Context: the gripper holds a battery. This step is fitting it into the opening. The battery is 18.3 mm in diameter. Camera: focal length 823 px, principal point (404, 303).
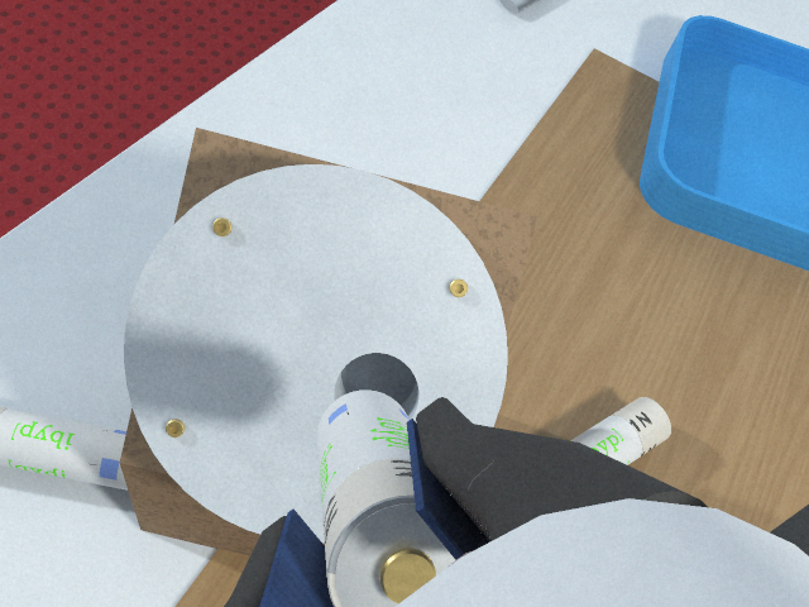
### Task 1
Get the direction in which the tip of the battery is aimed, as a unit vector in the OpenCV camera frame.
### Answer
[-0.12, -0.08, 0.99]
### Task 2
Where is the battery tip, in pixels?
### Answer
(364, 436)
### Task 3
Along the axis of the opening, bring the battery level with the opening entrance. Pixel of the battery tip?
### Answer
(370, 396)
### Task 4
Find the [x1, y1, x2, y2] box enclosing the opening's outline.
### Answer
[334, 353, 418, 435]
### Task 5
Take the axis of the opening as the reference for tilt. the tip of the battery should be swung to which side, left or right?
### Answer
right
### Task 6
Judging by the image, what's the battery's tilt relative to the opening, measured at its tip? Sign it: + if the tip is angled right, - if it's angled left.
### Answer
-7°
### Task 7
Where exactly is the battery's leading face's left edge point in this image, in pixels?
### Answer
(316, 437)
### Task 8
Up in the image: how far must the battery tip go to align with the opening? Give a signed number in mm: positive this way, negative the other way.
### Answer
0.5
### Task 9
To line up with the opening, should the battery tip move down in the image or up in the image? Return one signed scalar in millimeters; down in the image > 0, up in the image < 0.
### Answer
-0.5
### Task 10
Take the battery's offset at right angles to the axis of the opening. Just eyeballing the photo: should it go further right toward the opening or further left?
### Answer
It should go further right.
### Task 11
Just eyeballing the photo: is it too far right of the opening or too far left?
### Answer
It's too far left.
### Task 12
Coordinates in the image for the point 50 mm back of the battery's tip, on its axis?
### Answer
(393, 528)
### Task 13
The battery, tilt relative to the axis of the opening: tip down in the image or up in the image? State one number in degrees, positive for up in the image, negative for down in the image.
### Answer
-1
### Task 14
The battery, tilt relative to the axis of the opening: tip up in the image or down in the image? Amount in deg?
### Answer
down, 1°
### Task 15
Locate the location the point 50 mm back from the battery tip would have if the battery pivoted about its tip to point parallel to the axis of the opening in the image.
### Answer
(349, 537)
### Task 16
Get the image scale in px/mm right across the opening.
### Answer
4.3
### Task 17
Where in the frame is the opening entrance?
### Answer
(376, 394)
